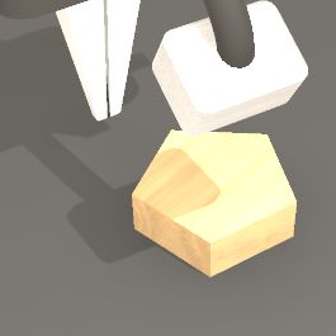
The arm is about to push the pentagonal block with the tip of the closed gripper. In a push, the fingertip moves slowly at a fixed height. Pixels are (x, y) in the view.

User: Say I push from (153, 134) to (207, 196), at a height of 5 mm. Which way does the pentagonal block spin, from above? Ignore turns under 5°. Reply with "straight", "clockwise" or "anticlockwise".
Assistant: straight
